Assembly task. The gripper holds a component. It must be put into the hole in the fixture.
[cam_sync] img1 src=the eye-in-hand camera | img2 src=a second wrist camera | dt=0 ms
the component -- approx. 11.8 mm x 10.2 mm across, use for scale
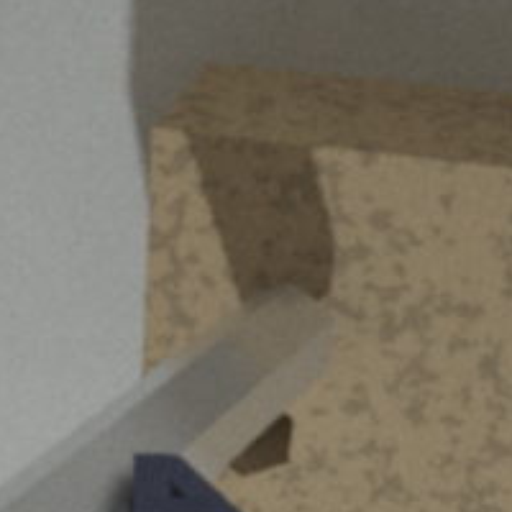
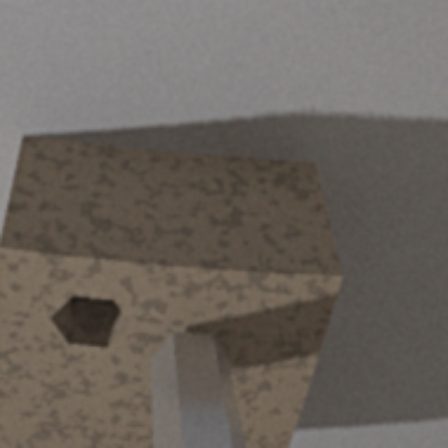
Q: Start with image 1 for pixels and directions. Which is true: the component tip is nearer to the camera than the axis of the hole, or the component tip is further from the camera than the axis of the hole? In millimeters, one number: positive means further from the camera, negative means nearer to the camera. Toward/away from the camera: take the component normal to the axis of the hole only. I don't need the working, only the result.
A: -15.7
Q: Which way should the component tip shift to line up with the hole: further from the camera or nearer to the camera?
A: further
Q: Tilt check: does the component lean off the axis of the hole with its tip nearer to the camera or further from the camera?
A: nearer
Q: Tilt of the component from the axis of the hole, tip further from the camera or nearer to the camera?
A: nearer
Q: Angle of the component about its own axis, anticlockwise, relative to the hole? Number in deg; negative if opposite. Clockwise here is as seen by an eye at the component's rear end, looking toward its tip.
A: 2.1
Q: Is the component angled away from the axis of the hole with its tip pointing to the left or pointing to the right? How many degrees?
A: 17.0° right
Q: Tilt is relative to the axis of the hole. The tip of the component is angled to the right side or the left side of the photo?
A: It is angled to the right side.
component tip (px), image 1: [290, 332]
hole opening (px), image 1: [247, 433]
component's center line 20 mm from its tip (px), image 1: [199, 407]
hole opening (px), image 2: [90, 322]
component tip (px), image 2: [190, 362]
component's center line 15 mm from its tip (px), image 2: [196, 413]
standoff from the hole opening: 2.8 mm
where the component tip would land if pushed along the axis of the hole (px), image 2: [189, 349]
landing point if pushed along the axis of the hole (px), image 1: [293, 321]
